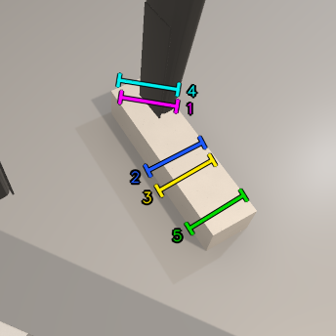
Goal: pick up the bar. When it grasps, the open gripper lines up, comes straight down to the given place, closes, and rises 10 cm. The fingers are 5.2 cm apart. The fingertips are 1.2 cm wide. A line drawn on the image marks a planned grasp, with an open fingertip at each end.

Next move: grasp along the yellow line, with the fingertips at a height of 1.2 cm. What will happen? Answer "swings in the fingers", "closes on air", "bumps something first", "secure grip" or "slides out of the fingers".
secure grip
